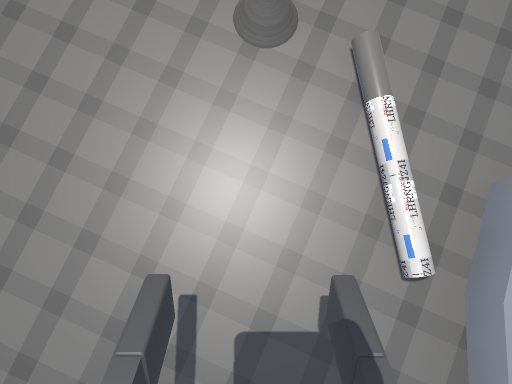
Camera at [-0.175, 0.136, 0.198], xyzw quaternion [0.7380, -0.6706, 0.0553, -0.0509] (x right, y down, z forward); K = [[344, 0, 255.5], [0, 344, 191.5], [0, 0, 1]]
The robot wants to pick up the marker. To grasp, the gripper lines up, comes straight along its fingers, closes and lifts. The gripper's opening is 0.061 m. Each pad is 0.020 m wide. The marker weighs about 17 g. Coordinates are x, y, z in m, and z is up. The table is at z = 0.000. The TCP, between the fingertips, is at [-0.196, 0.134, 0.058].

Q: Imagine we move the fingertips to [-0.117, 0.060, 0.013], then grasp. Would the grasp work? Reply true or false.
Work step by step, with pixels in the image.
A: Open fingertips: [343, 150] and [452, 151]
Their height above the table: 0.013 m
Way in: clear.
The fingers overlap it by 0.011 m from their tips.
Width at the pads: 0.016 m
Once gripped, the pads press on it about 15° from head-on.
Weight: about 17 g
Center of mass: [390, 150]
The pads can hold that.
Answer: true
